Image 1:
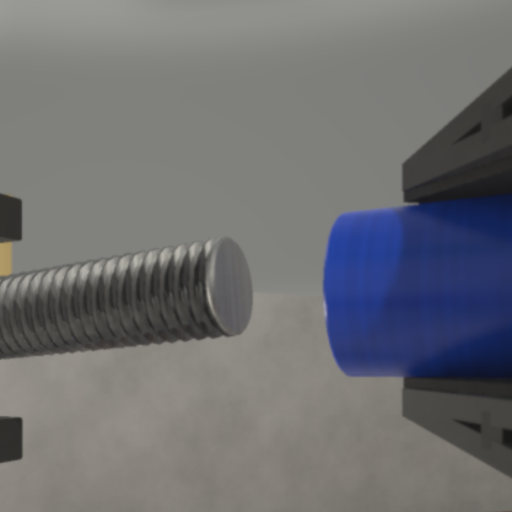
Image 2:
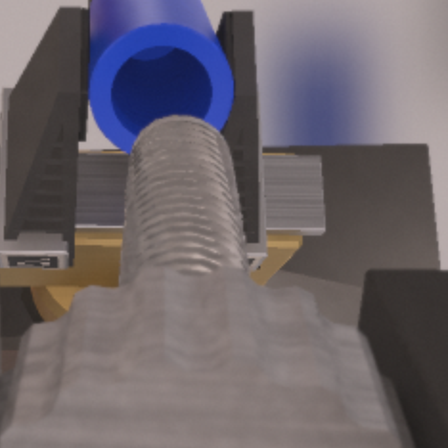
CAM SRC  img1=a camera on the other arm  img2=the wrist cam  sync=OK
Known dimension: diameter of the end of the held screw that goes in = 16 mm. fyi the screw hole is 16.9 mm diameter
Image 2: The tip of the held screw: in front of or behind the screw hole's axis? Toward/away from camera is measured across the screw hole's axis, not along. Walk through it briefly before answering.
Image 2: tip at (179, 161), screw hole at (161, 94)
Image 1: tip at (234, 285), screw hole at (347, 295)
Let g be the gap along the axis, d the offset away from image 2's camera, and s the offset to the right in image 2
s ≈ 0.6 mm
In image 2 it looks 10.5 mm out along the axis: 0.34 g + 0.94 d - 0.01 s = 10.5
In image 1 it looks 16.5 mm out along the axis: 0.96 g + 0.25 d - 0.09 s = 16.5
Solving: g = 15.8 mm, d = 5.5 mm
Answer: Behind

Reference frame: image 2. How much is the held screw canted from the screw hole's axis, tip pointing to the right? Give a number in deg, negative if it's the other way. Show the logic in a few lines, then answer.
Tip at (179, 161)
50 mm back along its center line: (187, 348)
If it were straight, that would be at (220, 345)
The difference has a component of 33.2 px to the left
At about 9.33 px/mm, that's 33.2 / 9.33 = 3.6 mm
Its rear end leans asin(3.6 / 50) = 4° that way, so its tip points to the right
Answer: 4
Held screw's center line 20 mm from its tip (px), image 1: (125, 301)
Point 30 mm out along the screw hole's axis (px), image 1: (170, 304)
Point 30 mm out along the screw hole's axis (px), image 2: (177, 167)
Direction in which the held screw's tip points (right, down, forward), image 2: [0.05, -0.42, 0.91]
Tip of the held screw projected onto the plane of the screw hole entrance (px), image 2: (171, 123)
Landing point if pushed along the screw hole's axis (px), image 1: (337, 279)

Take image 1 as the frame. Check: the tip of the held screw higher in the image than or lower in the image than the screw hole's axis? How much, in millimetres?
2.4 mm higher

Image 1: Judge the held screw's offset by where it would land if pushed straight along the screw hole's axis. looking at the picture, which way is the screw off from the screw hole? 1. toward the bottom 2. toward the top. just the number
2
